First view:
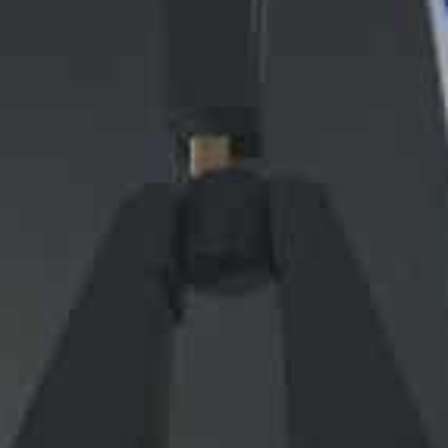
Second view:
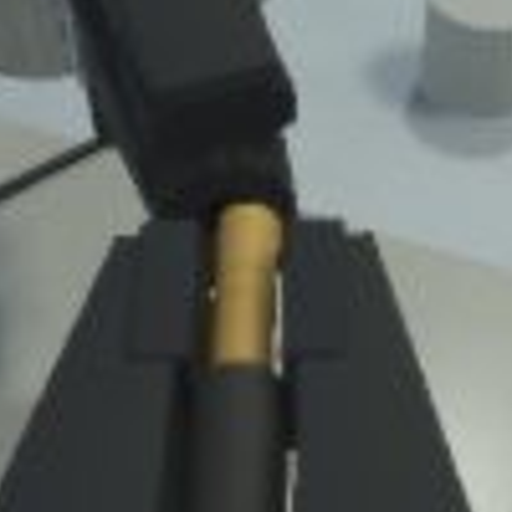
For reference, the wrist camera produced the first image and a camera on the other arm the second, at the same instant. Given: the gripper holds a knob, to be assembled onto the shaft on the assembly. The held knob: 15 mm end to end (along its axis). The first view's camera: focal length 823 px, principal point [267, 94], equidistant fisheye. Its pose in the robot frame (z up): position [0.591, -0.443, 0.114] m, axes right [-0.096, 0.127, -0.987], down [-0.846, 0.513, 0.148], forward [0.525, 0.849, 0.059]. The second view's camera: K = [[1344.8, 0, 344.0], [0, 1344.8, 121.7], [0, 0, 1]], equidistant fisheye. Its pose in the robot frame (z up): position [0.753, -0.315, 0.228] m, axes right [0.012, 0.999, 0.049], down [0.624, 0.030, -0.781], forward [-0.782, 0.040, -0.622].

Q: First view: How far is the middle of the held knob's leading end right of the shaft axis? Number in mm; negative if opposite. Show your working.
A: Leading end at [228, 192], shaft at [209, 176]
Gap along the axis ≈ 4.4 mm
Pushed straight on, it lands at [227, 168]
Its miss has a component of 18.7 px right
Scale that way ≈ 5.93 px/mm
Offset = 18.7 / 5.93 = 3.2 mm
So: 3.2
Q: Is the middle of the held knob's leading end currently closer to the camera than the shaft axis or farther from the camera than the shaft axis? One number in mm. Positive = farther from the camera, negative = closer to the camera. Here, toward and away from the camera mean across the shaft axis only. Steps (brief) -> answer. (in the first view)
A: The first view: leading end at [228, 192], shaft at [209, 176]
The second view: leading end at [229, 217], shaft at [249, 224]
Let g be the gap along the axis, d the offset away from the first view's camera, and s the offset to the right in the first view
s ≈ 3.2 mm
In the first view it looks 2.7 mm out along the axis: 0.9 g + 0.43 d - 0.01 s = 2.7
In the second view it looks -2.1 mm across the axis (right is positive): 0.98 d + 0.22 s = -2.1
Solving: g = 4.4 mm, d = -2.9 mm
So: -2.9
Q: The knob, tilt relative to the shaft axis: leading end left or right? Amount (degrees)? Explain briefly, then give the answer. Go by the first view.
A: Leading end at [228, 192]
10 mm back along its center line: [226, 245]
If it were straight, that would be at [228, 249]
The difference has a component of 1.9 px left
At about 6.3 px/mm, that's 1.9 / 6.3 = 0.3 mm
Its back end leans asin(0.3 / 10) = 2° that way, so its leading end points right
So: Right, 2°
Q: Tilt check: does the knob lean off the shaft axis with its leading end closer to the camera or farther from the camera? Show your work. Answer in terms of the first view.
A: If it were straight, the knob would be seen about 65° from end-on
It's seen about 57° from end-on
Its back end leans 65 - 57 = 8° closer to the camera, so its leading end points farther from the camera
So: Farther
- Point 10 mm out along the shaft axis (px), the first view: [209, 231]
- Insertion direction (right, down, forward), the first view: [-0.03, -0.85, 0.52]
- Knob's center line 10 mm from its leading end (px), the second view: [220, 152]
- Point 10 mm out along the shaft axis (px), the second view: [252, 156]
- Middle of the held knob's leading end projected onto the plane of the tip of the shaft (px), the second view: [227, 247]
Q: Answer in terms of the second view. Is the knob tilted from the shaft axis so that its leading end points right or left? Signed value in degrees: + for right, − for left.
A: 9
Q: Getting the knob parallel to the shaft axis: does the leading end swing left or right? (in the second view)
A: Left
